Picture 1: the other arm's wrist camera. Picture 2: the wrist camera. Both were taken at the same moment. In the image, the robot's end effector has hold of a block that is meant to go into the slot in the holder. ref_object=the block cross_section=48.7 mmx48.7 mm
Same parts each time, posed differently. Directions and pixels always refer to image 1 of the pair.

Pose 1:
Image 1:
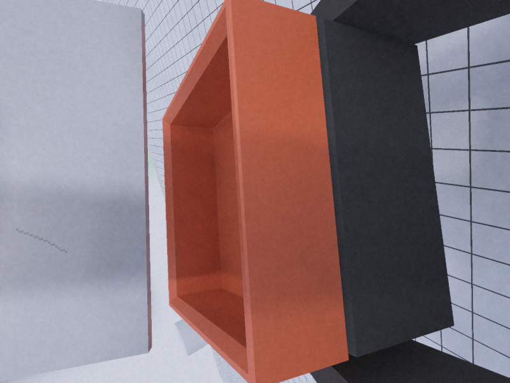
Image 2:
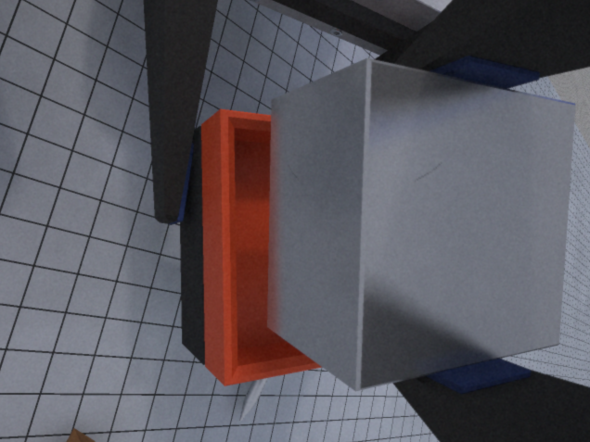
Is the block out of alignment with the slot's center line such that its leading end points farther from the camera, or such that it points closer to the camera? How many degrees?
Closer, 5°
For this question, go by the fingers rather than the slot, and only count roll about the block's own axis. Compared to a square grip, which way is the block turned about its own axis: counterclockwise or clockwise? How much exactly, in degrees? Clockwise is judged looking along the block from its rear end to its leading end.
0°
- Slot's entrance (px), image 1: (189, 198)
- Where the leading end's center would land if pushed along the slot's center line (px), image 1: (196, 191)

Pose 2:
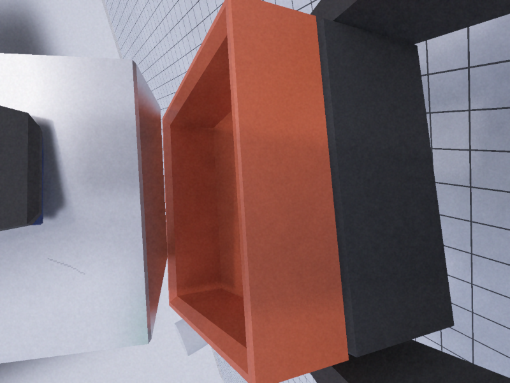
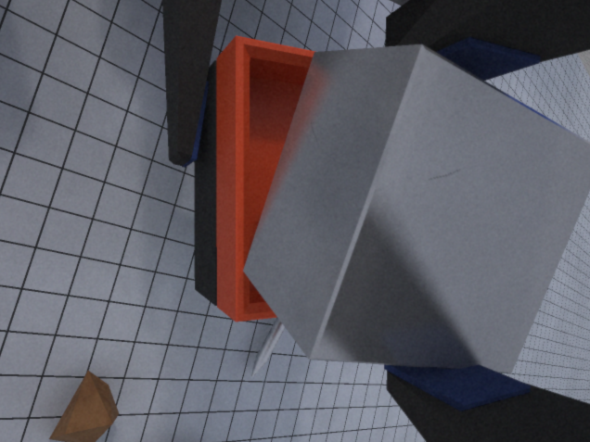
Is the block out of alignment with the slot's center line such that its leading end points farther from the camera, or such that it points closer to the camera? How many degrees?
Closer, 14°
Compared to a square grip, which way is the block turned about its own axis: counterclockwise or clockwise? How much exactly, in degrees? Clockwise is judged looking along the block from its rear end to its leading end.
Clockwise, 13°
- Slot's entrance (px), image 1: (189, 198)
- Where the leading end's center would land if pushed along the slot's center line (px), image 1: (186, 192)

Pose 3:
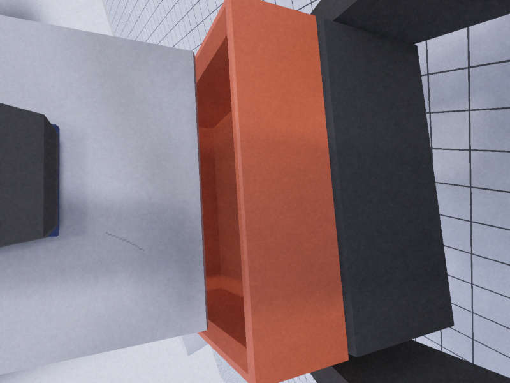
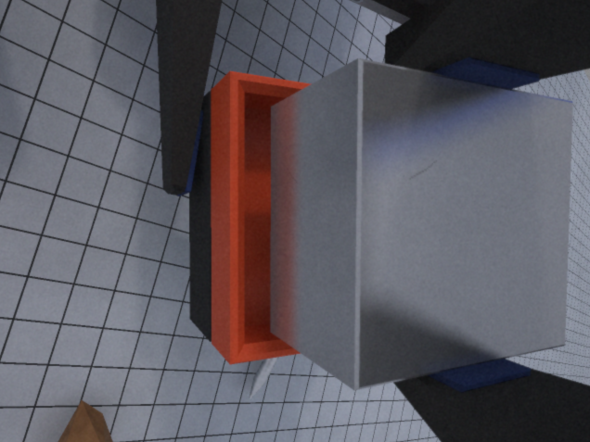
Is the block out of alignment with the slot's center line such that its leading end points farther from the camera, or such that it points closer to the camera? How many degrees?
0°
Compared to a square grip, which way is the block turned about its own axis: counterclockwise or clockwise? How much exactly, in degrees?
0°
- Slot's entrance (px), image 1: (189, 198)
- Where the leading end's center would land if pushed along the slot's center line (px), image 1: (189, 198)

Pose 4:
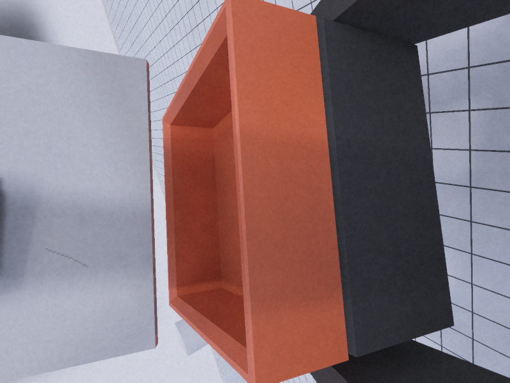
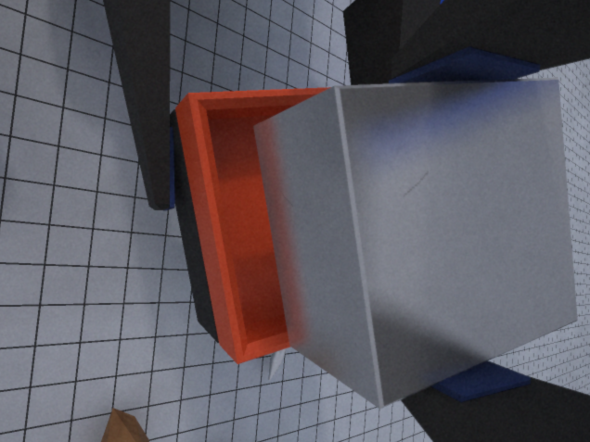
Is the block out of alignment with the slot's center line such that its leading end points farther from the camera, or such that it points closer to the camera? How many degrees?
0°
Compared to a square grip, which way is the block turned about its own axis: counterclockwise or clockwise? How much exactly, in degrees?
Counterclockwise, 10°
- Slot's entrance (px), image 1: (189, 198)
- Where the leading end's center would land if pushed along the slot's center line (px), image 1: (187, 206)
